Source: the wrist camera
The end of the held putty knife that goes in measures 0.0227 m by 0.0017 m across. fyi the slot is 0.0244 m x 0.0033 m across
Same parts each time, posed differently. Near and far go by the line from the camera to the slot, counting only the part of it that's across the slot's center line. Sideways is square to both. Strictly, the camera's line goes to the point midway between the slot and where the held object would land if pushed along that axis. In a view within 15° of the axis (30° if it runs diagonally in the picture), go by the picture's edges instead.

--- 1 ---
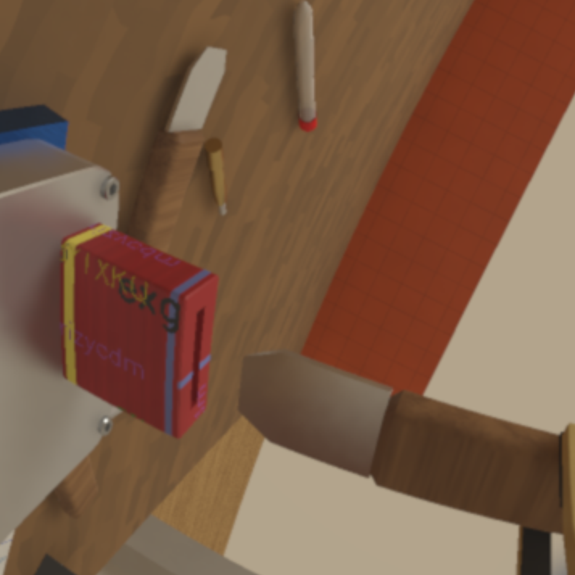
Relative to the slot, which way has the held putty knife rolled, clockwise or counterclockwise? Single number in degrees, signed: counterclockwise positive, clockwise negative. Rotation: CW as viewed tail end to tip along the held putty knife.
0
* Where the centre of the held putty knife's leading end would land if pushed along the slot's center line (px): (195, 363)

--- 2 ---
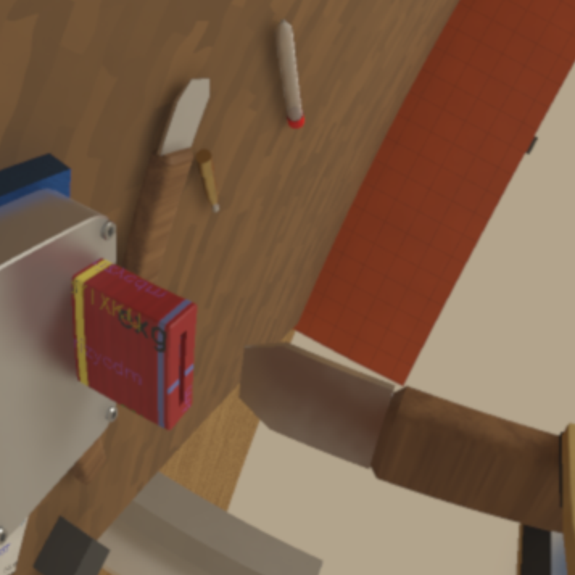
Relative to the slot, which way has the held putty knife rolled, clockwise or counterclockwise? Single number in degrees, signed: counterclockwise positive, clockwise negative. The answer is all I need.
2
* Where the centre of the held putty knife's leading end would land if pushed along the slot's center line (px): (137, 322)

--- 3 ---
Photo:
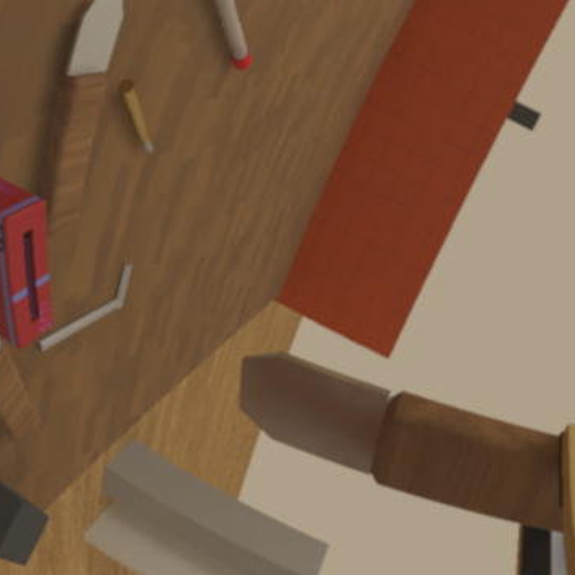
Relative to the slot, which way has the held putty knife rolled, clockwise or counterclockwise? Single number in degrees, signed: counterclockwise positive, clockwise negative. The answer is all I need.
0
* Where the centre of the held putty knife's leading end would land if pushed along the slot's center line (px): (31, 277)

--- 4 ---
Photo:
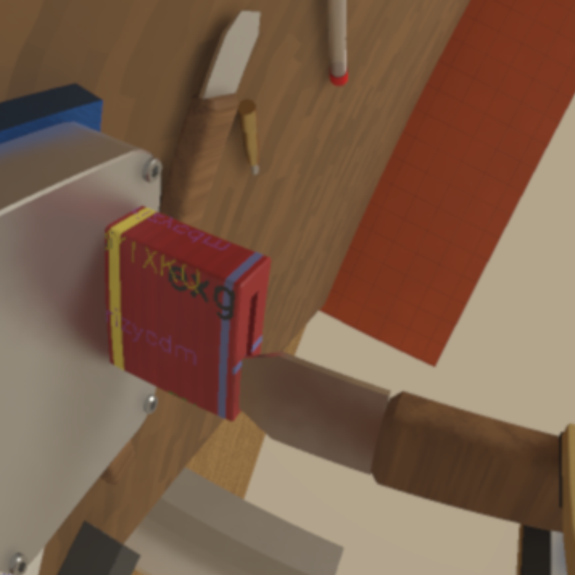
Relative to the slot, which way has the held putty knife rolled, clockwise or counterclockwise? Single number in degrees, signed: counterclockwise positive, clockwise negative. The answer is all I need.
0
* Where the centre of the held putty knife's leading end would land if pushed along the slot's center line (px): (236, 381)

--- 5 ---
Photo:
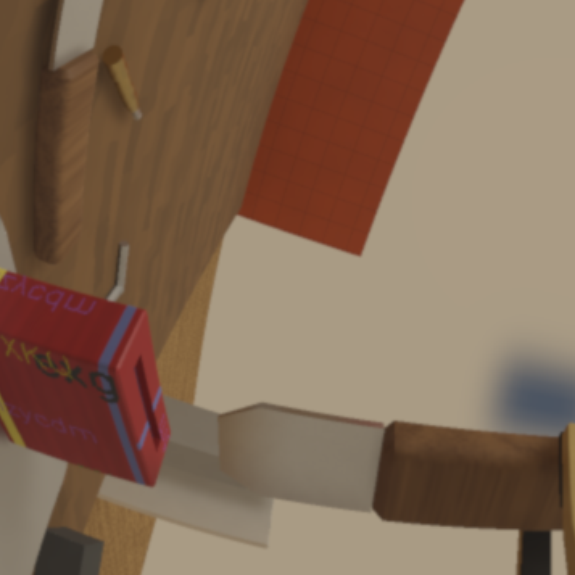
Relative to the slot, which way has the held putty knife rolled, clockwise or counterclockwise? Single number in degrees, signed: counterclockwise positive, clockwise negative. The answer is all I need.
-14
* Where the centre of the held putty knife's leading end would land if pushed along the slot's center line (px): (160, 429)
